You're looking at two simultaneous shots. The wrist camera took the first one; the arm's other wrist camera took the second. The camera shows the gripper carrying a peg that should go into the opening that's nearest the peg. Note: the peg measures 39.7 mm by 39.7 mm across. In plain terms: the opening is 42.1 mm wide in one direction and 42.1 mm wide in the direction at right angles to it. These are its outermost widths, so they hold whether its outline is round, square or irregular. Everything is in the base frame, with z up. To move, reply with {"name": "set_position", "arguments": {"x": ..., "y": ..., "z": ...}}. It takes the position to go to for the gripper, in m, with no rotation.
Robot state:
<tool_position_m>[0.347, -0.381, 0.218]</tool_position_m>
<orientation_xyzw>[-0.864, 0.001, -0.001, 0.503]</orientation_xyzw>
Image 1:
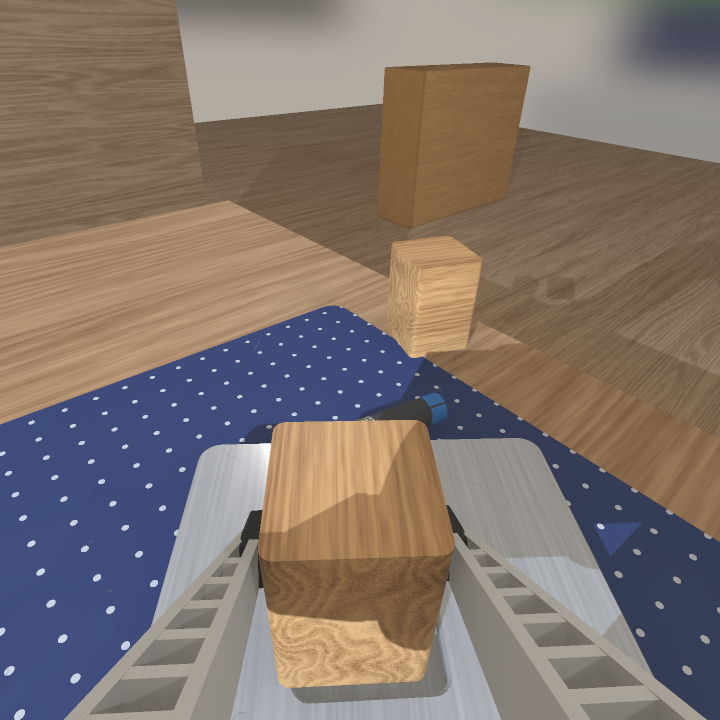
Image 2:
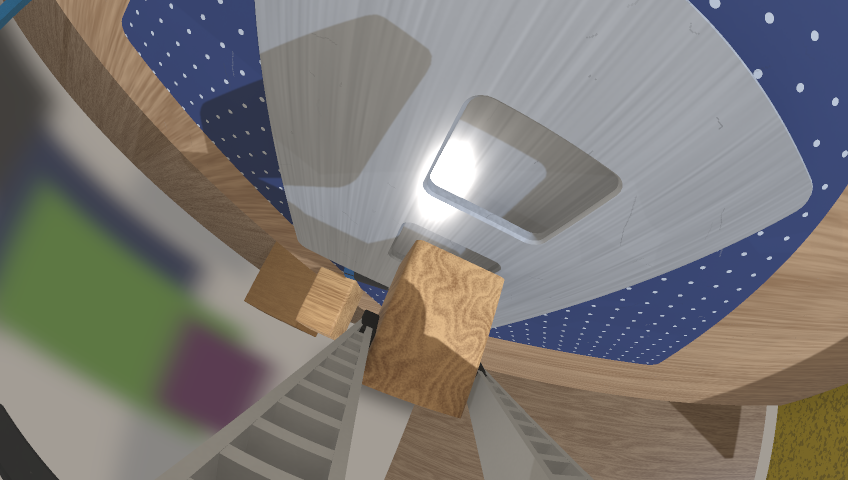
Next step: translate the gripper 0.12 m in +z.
{"name": "set_position", "arguments": {"x": 0.347, "y": -0.381, "z": 0.338}}

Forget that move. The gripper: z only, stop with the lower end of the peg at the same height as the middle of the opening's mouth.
{"name": "set_position", "arguments": {"x": 0.347, "y": -0.381, "z": 0.214}}
